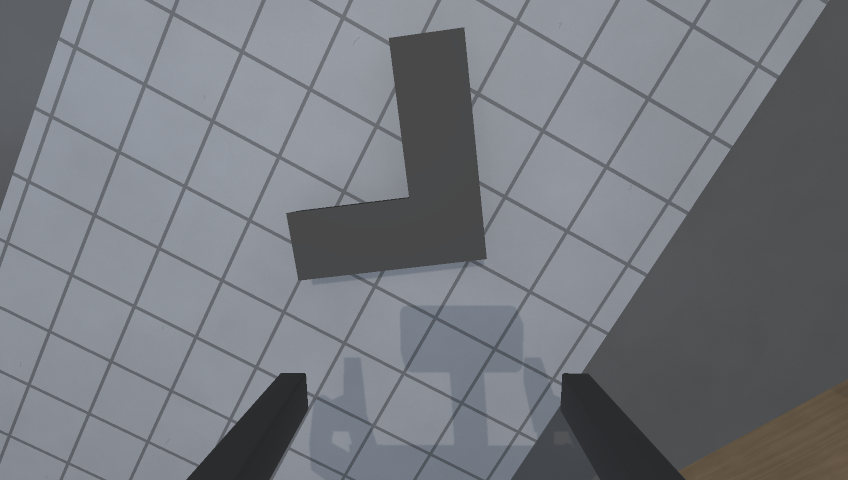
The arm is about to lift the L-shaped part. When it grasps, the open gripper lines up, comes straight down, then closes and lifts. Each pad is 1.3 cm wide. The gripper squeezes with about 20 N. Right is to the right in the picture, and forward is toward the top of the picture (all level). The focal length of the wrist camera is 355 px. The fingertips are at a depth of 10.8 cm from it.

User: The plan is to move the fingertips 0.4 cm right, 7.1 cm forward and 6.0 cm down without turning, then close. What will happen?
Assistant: It's held firmly, and lifts cleanly.

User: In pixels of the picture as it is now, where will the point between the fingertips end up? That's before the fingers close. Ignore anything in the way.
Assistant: (442, 164)

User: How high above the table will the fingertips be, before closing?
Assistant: 0.8 cm

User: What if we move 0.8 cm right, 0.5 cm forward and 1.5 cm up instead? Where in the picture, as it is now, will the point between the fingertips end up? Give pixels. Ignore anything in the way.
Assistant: (462, 407)

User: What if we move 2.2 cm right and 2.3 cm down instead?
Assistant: (494, 357)

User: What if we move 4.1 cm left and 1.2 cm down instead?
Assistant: (312, 369)
